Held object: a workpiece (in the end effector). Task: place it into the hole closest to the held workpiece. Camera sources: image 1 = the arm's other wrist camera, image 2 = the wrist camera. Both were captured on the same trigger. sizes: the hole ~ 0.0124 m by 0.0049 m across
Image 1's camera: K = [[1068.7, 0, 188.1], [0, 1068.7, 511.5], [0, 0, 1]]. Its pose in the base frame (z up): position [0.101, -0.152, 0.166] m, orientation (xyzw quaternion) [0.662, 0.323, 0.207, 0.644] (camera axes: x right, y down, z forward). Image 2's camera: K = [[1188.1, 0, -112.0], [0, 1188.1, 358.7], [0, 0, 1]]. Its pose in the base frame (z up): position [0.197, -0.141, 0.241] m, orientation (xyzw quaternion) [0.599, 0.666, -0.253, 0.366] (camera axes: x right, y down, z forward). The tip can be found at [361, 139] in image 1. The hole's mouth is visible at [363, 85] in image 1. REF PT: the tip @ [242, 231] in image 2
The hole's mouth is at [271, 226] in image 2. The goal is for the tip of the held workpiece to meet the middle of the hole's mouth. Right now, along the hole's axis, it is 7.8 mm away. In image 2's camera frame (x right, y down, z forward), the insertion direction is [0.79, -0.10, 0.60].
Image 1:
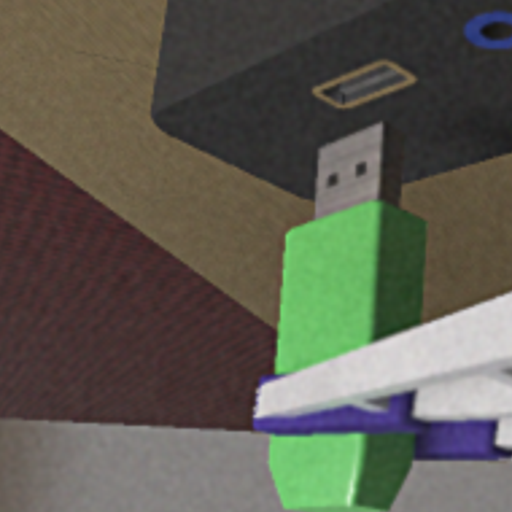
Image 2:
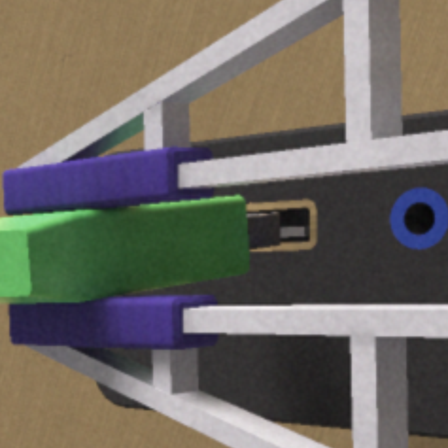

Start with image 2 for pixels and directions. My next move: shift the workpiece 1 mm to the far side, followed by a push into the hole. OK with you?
No. Swing the workpiece's tail end 2.2° toward the top of the picture and 2.7° to the far side, pivoting on its tip. Then make that move, and slide it straight in.
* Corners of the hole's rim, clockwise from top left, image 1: [318, 91], [385, 63], [409, 79], [342, 105]
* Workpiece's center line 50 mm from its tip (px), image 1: [335, 504]
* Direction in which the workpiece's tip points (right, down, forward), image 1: [0.08, -0.99, 0.10]
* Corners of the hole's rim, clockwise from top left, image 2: [235, 211], [309, 206], [310, 242], [236, 245]
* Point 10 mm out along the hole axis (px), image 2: [228, 229]
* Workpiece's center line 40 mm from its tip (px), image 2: [50, 256]
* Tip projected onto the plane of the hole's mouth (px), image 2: [275, 229]
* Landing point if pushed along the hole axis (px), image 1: [368, 85]

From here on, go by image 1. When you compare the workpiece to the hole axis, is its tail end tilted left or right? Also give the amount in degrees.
Right, 3.5°
